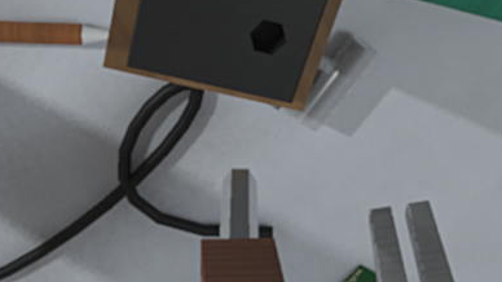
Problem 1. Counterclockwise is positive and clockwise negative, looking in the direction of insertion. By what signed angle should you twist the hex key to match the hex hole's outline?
-14°
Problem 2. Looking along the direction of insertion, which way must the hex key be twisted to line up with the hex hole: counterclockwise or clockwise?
clockwise
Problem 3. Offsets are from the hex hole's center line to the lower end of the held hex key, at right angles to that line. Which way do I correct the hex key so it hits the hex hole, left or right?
right
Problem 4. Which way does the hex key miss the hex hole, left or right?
left
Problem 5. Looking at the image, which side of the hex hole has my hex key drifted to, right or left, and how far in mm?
Left, 13.5 mm
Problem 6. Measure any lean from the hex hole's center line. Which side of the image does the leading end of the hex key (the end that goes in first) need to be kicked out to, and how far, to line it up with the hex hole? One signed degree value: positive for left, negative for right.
3°
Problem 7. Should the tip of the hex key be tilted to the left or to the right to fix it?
The tip should be tilted to the left.
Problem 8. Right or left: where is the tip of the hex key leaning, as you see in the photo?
right
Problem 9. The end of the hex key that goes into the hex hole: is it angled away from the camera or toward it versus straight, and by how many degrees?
Away from the camera, 2°
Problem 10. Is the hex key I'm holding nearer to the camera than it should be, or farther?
It's farther than it should be.
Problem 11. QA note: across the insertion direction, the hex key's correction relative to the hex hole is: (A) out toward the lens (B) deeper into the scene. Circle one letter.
A
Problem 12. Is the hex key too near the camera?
No
